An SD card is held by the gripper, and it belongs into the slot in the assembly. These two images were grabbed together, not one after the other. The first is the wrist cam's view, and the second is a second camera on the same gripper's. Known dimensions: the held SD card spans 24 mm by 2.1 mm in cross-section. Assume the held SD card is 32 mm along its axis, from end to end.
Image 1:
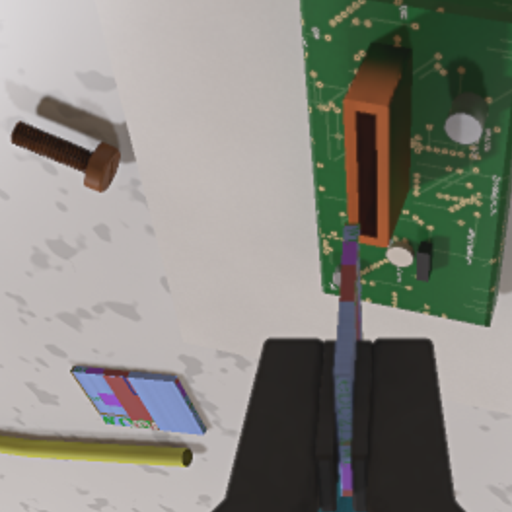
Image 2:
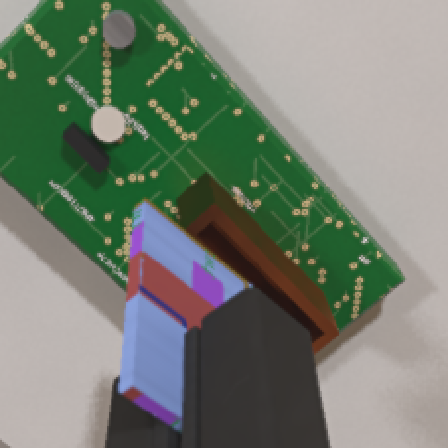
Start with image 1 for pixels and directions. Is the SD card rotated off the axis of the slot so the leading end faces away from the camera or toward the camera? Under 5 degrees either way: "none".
Away
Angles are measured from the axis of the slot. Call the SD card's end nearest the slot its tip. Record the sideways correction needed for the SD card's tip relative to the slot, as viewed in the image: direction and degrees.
Right, 11.2°
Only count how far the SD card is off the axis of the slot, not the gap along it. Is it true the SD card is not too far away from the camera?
No
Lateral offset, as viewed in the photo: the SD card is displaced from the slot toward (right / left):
Right
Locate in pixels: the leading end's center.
(354, 285)
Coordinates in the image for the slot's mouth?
(367, 178)
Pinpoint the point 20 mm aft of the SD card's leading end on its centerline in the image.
(349, 376)
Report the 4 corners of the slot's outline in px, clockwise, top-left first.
(355, 110), (376, 114), (378, 238), (359, 235)
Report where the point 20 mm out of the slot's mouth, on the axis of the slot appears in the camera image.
(327, 274)
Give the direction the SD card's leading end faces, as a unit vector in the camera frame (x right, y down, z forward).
[0.00, -0.68, 0.73]
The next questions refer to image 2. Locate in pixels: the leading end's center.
(205, 256)
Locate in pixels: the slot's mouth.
(263, 285)
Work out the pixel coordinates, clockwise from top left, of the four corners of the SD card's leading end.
(134, 206), (145, 197), (271, 301), (259, 309)
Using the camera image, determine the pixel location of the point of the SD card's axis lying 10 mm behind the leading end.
(205, 307)
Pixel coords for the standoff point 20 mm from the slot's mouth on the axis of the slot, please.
(282, 350)
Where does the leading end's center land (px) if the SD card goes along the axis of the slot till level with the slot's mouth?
(200, 227)
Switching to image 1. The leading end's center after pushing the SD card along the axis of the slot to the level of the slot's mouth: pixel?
(371, 239)
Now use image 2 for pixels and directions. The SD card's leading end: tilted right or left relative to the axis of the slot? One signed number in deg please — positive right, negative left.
8.2
